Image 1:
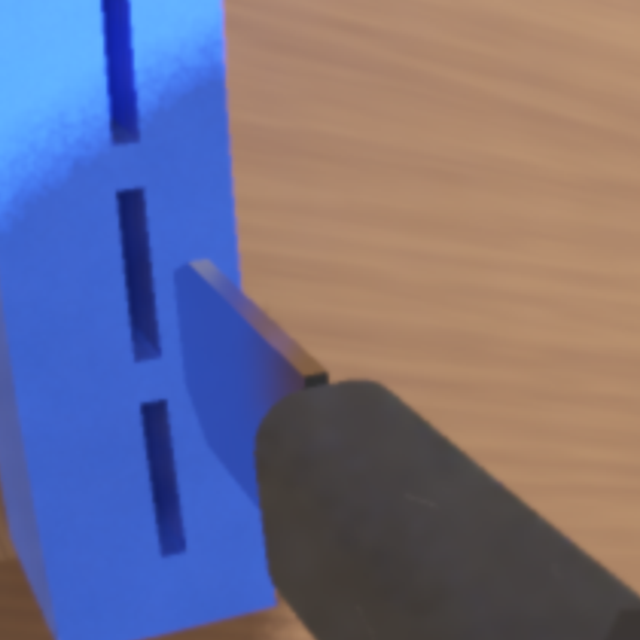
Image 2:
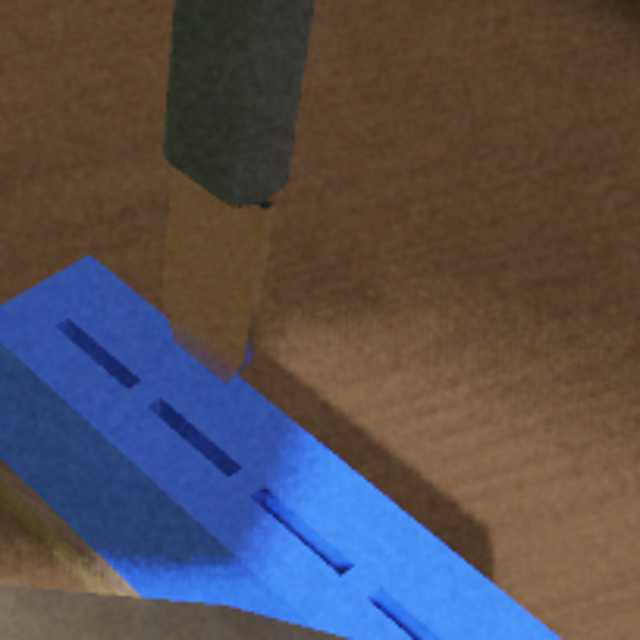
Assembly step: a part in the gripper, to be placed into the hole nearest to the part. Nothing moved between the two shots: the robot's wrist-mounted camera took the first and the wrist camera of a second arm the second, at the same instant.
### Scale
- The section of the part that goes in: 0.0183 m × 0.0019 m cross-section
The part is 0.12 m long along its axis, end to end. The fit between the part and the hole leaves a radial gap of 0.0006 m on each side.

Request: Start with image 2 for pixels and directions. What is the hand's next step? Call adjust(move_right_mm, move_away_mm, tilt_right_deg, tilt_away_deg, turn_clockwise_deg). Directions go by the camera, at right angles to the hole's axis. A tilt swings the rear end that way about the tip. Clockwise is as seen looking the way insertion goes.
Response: adjust(0.0, 0.0, 0, 0, 0)
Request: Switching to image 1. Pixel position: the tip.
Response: x=183, y=327
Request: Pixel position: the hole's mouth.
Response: x=138, y=276
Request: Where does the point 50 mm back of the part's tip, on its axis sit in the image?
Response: x=383, y=546
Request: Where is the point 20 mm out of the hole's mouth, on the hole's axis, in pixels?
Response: x=189, y=333
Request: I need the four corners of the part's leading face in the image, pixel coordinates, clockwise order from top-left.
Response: x=173, y=271, x=182, y=269, x=194, y=382, x=185, y=384
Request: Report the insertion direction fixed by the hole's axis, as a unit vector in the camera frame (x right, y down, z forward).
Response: [-0.55, -0.20, 0.81]
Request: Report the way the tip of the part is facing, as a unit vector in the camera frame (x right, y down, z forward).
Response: [-0.55, -0.20, 0.81]
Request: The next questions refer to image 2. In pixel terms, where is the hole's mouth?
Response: x=193, y=436
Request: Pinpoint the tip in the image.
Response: x=202, y=362
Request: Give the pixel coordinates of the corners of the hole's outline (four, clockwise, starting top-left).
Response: x=146, y=406, x=160, y=397, x=242, y=467, x=228, y=477
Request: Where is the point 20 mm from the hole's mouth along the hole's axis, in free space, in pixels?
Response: x=203, y=353
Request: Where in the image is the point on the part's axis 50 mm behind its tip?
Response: x=230, y=112
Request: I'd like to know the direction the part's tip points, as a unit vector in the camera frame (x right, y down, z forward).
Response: [0.02, 0.74, 0.67]
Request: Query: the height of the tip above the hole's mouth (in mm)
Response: 18.0 mm
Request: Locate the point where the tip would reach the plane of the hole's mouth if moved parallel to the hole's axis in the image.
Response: x=193, y=436
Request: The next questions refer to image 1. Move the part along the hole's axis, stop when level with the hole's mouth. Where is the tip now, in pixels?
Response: x=138, y=276
